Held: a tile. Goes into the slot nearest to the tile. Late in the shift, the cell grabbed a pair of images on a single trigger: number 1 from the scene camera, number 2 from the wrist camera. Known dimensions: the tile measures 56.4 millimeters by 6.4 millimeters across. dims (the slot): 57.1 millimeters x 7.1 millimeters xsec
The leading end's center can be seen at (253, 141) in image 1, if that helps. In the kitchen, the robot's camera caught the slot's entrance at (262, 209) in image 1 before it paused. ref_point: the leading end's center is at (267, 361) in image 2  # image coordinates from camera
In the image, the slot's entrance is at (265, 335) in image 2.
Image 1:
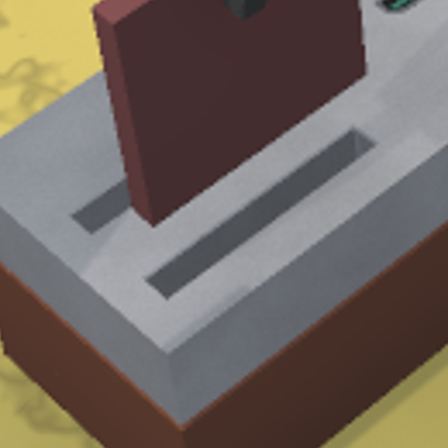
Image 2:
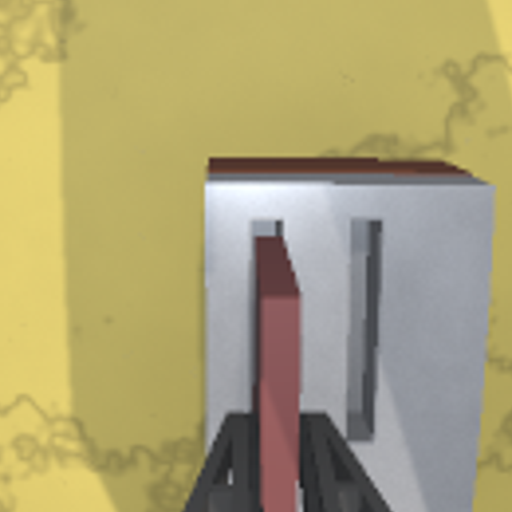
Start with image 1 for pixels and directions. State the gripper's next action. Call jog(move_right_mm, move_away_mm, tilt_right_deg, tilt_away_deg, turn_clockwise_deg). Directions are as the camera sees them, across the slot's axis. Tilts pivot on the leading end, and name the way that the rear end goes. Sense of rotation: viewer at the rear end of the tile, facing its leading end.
jog(0.0, 0.3, 0, 0, 0)
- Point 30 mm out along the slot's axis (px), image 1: (248, 110)
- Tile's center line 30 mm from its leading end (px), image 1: (237, 36)
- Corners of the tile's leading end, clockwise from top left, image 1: (132, 211), (346, 59), (367, 75), (153, 228)
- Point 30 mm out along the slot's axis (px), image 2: (269, 374)
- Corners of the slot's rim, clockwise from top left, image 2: (251, 220), (280, 220), (278, 443), (250, 443)
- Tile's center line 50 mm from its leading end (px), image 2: (277, 447)
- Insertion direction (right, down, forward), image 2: [0.00, -0.21, 0.98]
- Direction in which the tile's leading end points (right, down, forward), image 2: [0.00, -0.21, 0.98]
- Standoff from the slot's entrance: 21.3 mm
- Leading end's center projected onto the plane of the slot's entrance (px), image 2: (264, 335)
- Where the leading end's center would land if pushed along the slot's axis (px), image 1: (263, 210)
